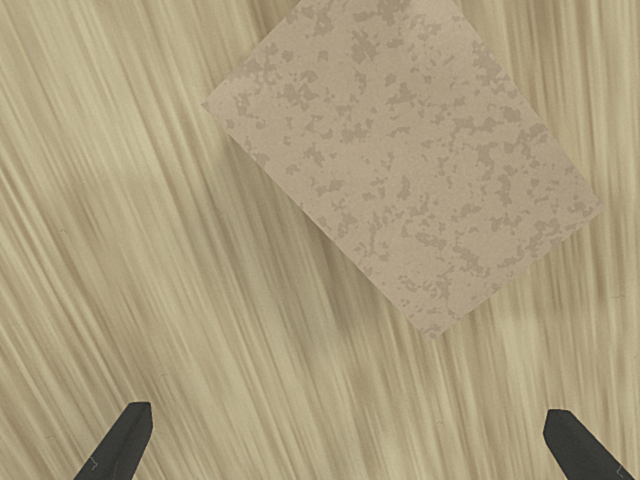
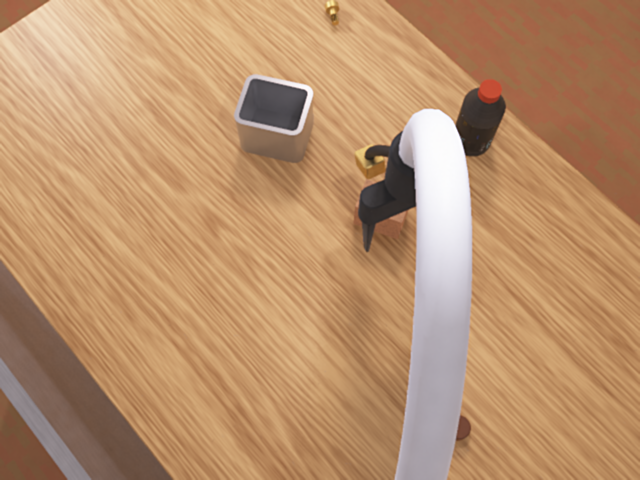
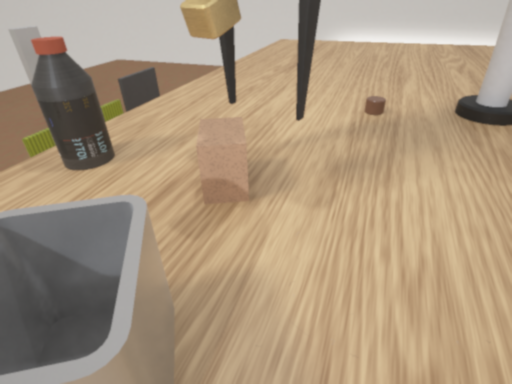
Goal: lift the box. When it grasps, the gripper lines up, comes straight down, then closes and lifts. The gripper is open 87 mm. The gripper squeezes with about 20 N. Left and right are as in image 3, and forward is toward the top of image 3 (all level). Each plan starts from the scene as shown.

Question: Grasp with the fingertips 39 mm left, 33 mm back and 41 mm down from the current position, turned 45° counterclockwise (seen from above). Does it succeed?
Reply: Yes.

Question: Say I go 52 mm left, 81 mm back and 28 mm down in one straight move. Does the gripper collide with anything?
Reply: Yes.

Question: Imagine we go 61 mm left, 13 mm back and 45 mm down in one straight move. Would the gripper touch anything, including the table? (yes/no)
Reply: yes

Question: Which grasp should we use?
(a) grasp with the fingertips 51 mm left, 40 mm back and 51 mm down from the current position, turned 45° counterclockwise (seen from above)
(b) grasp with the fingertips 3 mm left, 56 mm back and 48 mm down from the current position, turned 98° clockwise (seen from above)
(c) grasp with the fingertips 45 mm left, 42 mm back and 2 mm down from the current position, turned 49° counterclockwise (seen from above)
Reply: (a)

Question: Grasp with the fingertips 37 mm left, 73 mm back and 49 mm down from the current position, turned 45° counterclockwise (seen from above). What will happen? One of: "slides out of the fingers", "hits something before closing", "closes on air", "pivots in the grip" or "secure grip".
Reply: secure grip

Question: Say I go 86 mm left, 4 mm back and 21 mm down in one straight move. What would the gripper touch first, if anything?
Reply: The box

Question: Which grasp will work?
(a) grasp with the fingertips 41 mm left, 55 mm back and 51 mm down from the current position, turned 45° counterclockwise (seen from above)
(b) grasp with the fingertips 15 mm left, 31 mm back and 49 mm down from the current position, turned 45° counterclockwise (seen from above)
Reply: (a)

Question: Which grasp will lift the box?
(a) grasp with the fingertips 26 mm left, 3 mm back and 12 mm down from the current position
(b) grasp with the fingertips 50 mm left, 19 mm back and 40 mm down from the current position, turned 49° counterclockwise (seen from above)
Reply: (b)

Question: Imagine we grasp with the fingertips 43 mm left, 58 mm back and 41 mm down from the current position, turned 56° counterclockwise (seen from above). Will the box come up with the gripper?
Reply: Yes
